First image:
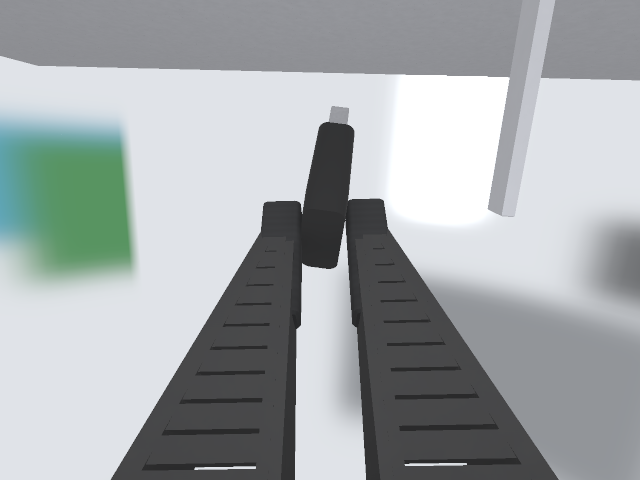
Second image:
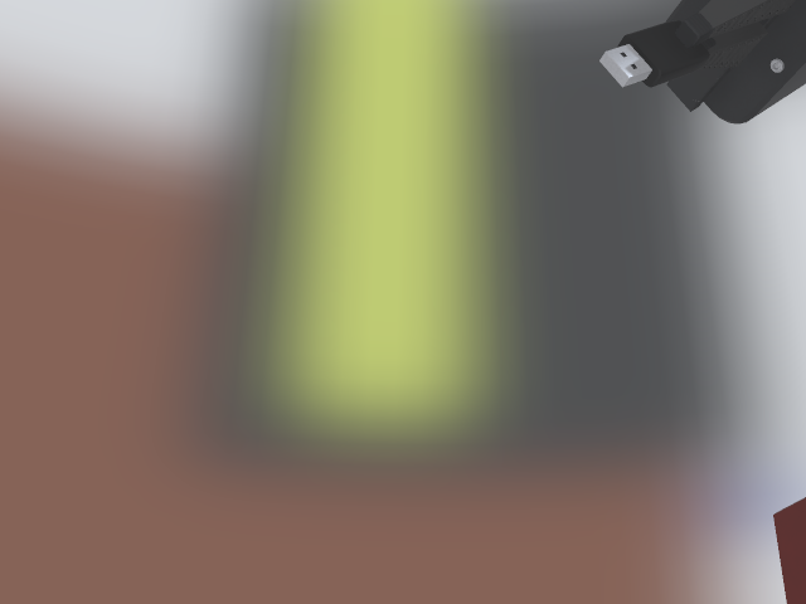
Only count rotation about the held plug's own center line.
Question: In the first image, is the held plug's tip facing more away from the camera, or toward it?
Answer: Away
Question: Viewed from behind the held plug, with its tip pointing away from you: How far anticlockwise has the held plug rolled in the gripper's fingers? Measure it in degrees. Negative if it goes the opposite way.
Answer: -5
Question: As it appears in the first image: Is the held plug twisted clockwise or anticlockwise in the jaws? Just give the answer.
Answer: Clockwise
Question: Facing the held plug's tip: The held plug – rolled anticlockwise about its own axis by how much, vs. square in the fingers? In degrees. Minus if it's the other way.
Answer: 5
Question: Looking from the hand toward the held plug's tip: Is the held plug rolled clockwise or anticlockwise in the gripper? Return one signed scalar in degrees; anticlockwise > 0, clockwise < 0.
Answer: -5
